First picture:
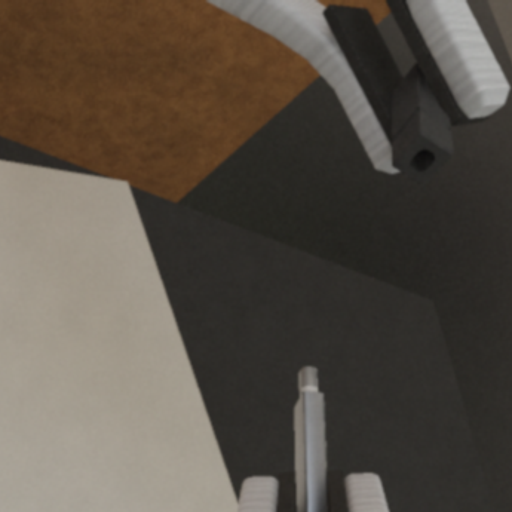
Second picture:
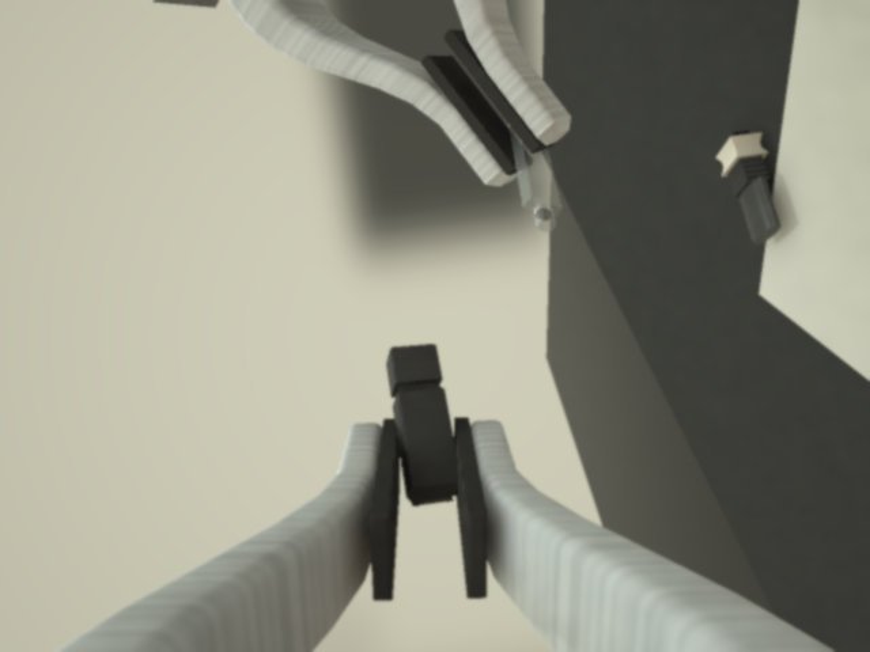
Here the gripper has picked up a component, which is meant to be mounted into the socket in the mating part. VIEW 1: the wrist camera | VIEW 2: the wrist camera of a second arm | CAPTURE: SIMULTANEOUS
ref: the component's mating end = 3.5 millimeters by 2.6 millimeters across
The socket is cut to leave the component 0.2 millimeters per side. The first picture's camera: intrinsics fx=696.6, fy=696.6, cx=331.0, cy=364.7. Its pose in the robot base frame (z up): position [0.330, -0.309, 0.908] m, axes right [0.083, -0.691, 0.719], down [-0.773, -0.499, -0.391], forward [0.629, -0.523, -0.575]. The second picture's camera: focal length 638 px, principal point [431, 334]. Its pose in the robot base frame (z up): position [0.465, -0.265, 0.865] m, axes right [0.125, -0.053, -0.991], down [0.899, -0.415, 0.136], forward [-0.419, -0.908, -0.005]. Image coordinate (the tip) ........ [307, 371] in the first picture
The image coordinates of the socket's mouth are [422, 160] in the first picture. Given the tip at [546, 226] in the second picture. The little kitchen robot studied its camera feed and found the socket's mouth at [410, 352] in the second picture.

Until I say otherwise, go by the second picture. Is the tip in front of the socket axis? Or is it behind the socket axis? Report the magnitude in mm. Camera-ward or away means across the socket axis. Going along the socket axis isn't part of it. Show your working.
The second picture: tip at [546, 226], socket at [410, 352]
The first picture: tip at [307, 371], socket at [422, 160]
Let g be the gap along the axis, d the offset away from the second picture's camera, and s the offset to the right in the second picture
s ≈ 27.8 mm
In the second picture it looks 19.1 mm out along the axis: 0.92 g - 0.39 d + 0.06 s = 19.1
In the first picture it looks 30.6 mm out along the axis: 0.54 g + 0.74 d + 0.39 s = 30.6
Solving: g = 23.1 mm, d = 9.8 mm
So: behind, 9.8 mm
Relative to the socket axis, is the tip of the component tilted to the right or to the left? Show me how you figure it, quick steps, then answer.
Tip at [546, 226]
20 mm back along its center line: [533, 162]
If it were straight, that would be at [522, 143]
The difference has a component of 9.0 px to the right
At about 5.0 px/mm, that's 9.0 / 5.0 = 1.8 mm
Its rear end leans asin(1.8 / 20) = 5° that way, so its tip points to the left
So: left
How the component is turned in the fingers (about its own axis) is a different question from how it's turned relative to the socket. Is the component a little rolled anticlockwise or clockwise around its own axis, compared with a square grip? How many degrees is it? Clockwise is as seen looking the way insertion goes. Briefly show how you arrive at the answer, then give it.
Across its tip, its midline runs from [538, 222] to [554, 229]
Square in the fingers, that would run from [540, 221] to [552, 230]
So it's rolled about 13° clockwise
So: clockwise, 13°
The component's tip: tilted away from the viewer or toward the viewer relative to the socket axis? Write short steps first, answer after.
Tip at [546, 226]
20 mm back along its center line: [533, 162]
If it were straight, that would be at [522, 143]
The difference has a component of 17.5 px away from the viewer
At about 3.19 px/mm, that's 17.5 / 3.19 = 5.5 mm
Its rear end leans asin(5.5 / 20) = 16° that way, so its tip points toward the viewer
So: toward
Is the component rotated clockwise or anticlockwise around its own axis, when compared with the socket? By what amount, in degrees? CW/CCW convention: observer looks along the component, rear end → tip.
anticlockwise, 19°
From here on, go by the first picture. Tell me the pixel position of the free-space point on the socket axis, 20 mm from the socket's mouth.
[427, 243]
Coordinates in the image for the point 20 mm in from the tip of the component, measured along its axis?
[311, 493]
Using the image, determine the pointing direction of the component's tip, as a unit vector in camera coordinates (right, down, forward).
[-0.04, -0.91, 0.42]
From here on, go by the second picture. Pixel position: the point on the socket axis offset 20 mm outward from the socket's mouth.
[392, 249]
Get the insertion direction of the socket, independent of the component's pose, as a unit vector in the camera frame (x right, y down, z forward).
[0.17, 0.89, -0.42]
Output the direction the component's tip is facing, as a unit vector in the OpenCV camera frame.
[0.02, 0.77, -0.64]
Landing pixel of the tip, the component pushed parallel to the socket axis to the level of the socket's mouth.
[579, 337]
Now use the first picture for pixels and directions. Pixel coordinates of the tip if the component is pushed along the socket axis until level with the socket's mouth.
[317, 274]
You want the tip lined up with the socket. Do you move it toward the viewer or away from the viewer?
toward
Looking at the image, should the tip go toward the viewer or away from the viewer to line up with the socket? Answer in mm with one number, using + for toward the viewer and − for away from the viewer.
24.1
